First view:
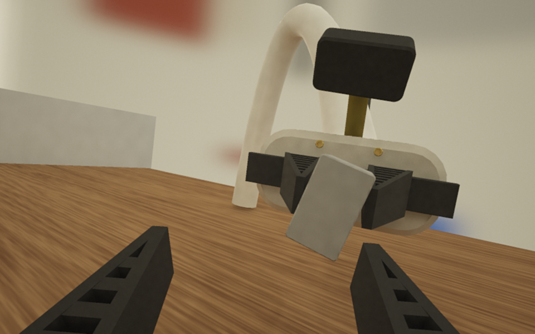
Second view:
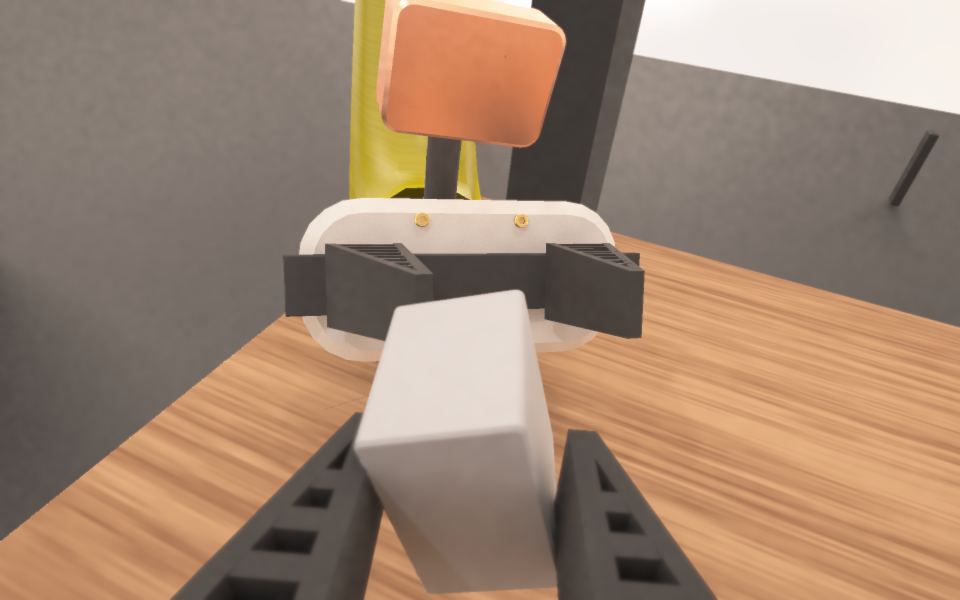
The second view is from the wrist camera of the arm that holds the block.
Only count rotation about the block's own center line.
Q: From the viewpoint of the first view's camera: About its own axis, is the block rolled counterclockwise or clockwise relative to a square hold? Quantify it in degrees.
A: clockwise, 15 deg

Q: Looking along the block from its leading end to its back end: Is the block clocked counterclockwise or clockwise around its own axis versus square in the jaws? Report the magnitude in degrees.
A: clockwise, 15 deg

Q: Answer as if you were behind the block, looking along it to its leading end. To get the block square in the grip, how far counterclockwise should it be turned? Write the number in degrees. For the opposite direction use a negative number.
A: -15
